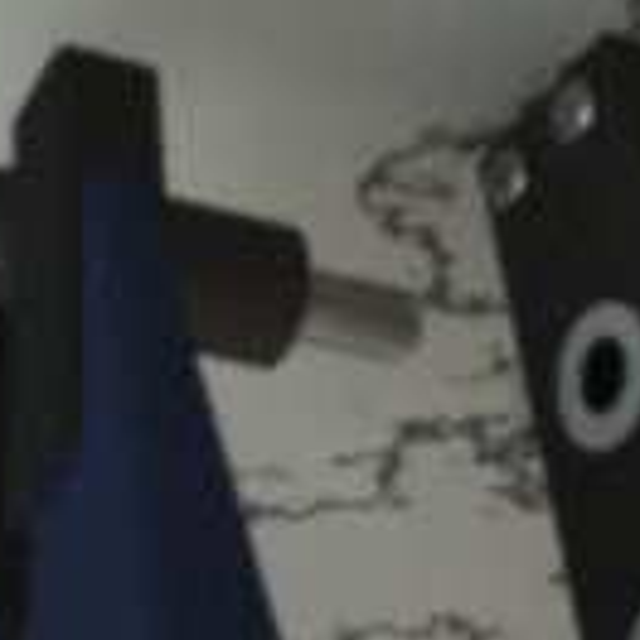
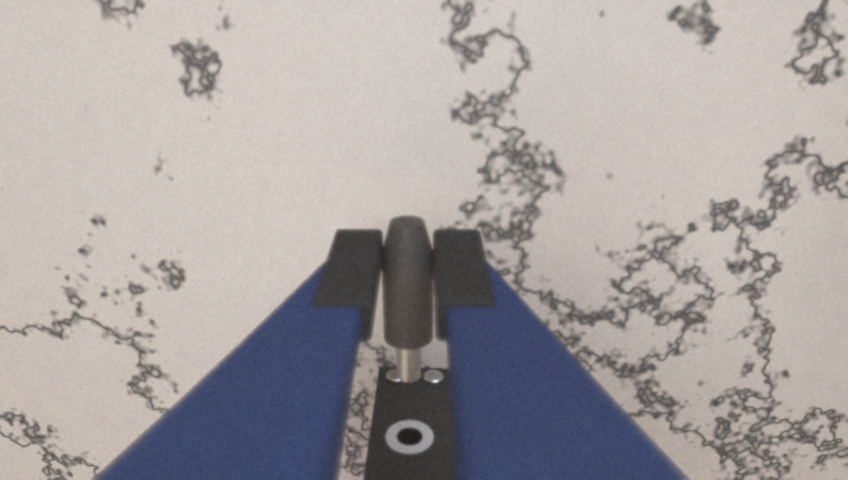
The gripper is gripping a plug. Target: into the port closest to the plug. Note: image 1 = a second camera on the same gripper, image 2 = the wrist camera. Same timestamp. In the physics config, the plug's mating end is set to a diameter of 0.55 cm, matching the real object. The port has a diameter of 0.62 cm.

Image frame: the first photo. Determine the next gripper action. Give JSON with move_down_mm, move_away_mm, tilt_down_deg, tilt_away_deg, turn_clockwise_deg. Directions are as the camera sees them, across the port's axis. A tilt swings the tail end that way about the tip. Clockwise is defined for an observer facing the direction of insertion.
{"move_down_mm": -0.2, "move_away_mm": -0.3, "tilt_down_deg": -1, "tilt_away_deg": -1, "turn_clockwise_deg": 0}
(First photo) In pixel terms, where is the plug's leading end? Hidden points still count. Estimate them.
[409, 328]
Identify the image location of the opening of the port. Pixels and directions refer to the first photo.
[603, 375]
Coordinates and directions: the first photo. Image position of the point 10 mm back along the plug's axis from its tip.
[289, 299]
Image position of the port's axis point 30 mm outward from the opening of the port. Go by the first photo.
[253, 285]
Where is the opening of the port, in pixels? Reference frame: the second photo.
[409, 436]
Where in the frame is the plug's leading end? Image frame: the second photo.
[409, 377]
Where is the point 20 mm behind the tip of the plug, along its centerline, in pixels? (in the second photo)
[408, 299]
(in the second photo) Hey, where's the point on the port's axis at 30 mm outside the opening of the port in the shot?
[411, 327]
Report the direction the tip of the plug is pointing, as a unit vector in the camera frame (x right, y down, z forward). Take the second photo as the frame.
[0.00, 0.92, 0.40]
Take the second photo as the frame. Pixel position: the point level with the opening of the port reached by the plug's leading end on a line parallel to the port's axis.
[408, 436]
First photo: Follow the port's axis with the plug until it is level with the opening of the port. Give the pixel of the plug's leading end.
[600, 377]
